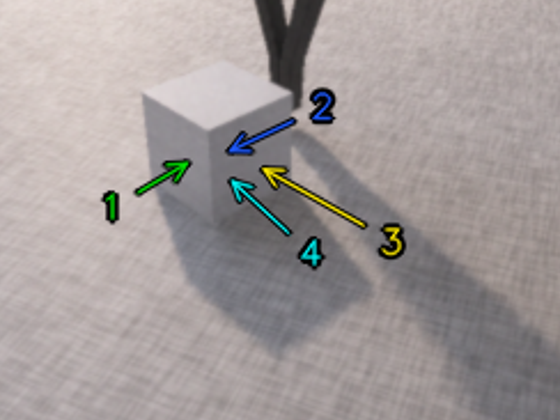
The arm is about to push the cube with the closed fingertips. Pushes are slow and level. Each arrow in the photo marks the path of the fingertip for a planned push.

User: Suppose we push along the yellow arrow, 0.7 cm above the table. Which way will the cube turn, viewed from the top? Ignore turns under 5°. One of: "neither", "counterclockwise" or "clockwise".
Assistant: counterclockwise
